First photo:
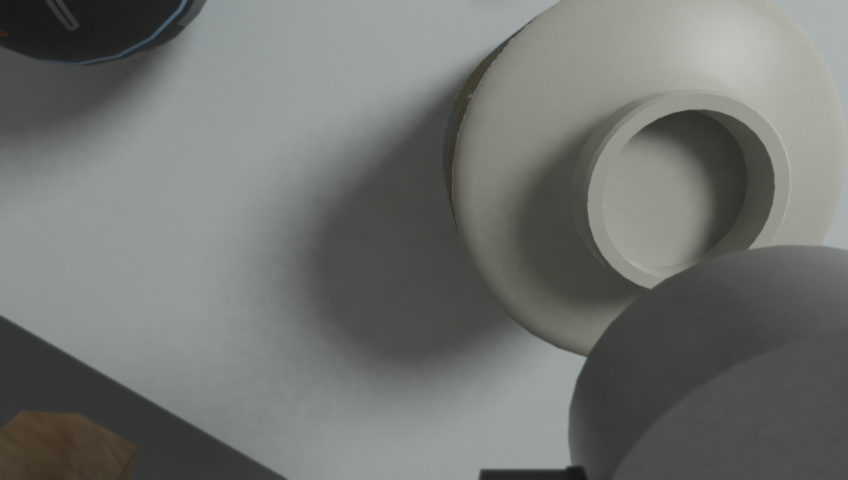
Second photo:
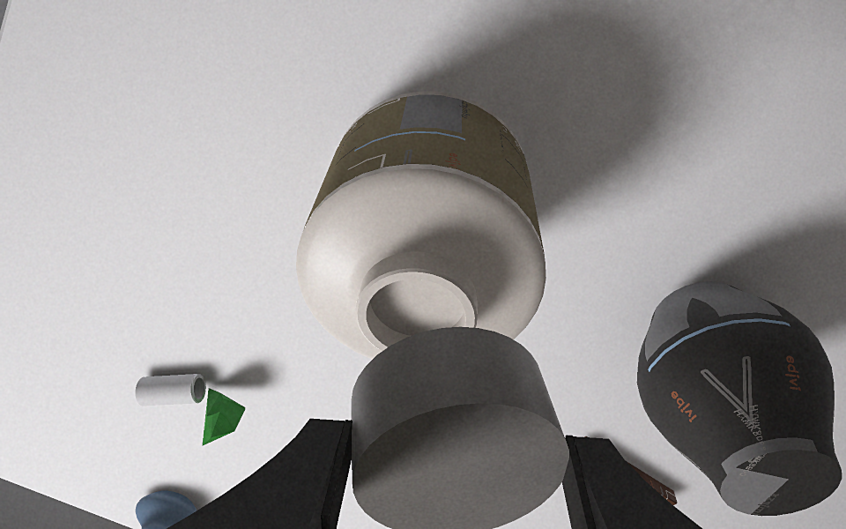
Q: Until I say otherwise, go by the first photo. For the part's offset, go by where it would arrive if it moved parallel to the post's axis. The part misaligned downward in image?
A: Yes
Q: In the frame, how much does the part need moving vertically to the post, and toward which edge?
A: 18.0 mm, toward the top edge
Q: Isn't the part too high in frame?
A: No
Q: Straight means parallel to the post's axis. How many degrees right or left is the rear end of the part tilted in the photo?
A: 9.6° left.
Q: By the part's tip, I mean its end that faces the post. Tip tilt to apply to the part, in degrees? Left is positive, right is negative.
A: +9.6°
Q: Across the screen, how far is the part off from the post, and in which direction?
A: 9.7 mm to the left
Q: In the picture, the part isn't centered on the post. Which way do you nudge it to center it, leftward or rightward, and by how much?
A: Rightward, 9.7 mm
